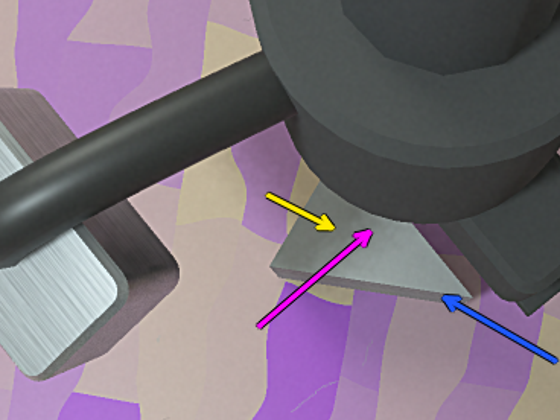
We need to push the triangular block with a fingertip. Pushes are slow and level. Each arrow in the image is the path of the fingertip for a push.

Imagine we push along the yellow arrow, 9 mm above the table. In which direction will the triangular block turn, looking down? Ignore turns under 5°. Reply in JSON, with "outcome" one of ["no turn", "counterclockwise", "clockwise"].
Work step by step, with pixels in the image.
The push goes from (268, 195) to (331, 227).
In the image, it goes mostly right.
The center of mass is at (361, 241).
The push's line passes through the center of mass.
Pushing right, through the center of mass, slides it with almost no turn.
Answer: {"outcome": "no turn"}
